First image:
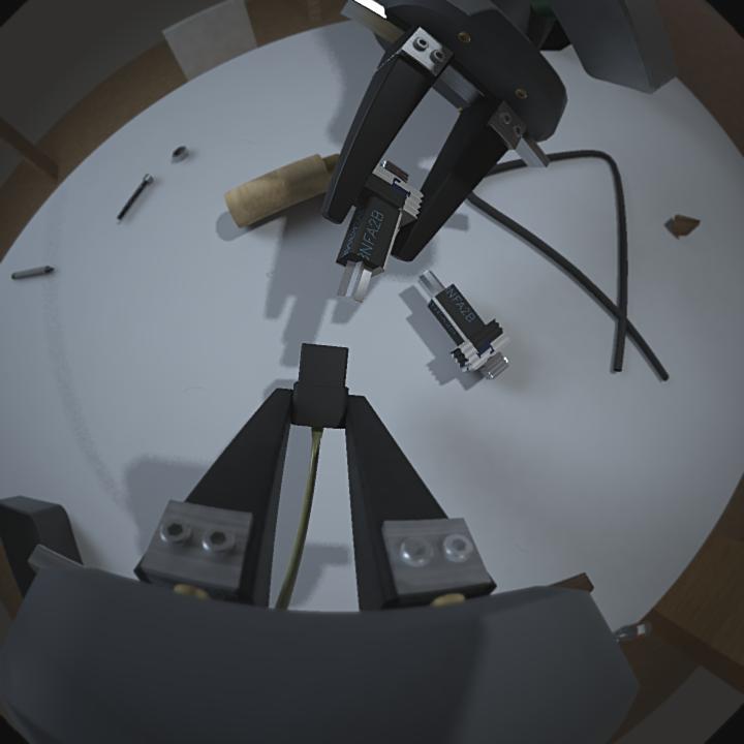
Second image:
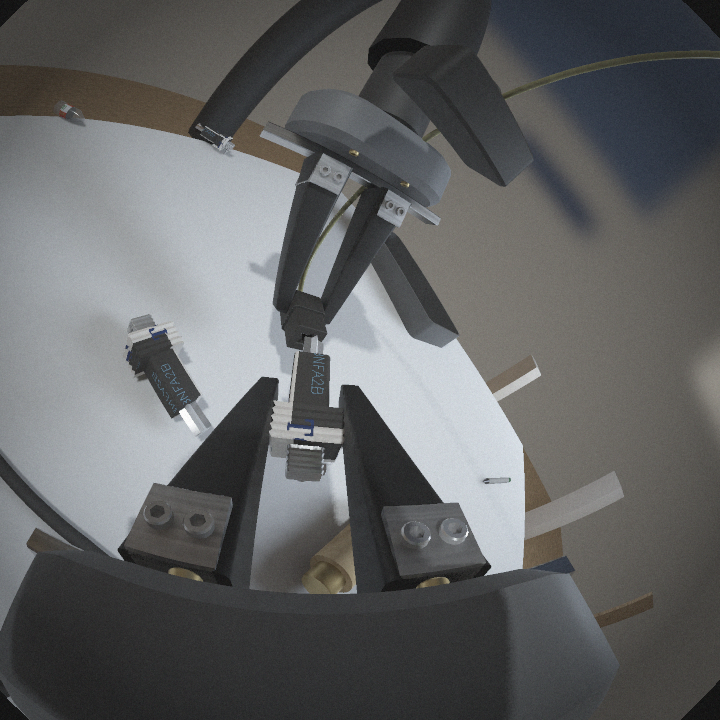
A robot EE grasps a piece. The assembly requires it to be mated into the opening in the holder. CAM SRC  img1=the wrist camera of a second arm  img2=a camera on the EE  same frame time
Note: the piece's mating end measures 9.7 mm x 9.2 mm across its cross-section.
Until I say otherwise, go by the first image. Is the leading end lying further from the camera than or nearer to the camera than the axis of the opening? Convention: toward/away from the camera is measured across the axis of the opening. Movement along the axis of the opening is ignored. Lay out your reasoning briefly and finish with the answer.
The first image: leading end at (348, 300), opening at (324, 346)
The second image: leading end at (312, 341), opening at (306, 340)
Let g be the gap along the axis, d the offset away from the first image's camera, and s the offset to the right in the first image
s ≈ 7.0 mm
In the first image it looks 17.4 mm out along the axis: 1.0 g - 0.06 d = 17.4
In the second image it looks 1.3 mm out along the axis: 0.71 g + 0.56 d - 0.42 s = 1.3
Solving: g = 16.6 mm, d = -13.5 mm
Answer: nearer
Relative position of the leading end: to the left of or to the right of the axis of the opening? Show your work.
Leading end at (348, 300), opening at (324, 346)
Gap along the axis ≈ 16.5 mm
Pushed straight in, it lands at (343, 346)
Its miss has a component of 18.8 px to the right
Scale that way ≈ 2.69 px/mm
Offset = 18.8 / 2.69 = 7.0 mm
Answer: right
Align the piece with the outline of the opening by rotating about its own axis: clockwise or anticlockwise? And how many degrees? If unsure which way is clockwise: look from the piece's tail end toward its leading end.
20° clockwise
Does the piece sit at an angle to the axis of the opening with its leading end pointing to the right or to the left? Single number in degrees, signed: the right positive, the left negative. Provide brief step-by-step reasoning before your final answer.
Leading end at (348, 300)
50 mm back along its center line: (384, 194)
If it were straight, that would be at (362, 182)
The difference has a component of 23.7 px to the right
At about 2.46 px/mm, that's 23.7 / 2.46 = 9.6 mm
Its tail end leans asin(9.6 / 50) = 11° that way, so its leading end points to the left
Answer: -11
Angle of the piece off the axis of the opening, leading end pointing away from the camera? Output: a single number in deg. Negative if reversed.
-6
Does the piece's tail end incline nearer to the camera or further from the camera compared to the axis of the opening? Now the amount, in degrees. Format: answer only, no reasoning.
6° further
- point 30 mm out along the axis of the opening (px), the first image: (333, 273)
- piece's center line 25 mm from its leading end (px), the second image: (309, 384)
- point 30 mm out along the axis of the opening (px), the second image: (316, 384)
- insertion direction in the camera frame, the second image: [-0.25, -0.74, 0.62]
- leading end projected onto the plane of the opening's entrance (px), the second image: (307, 318)
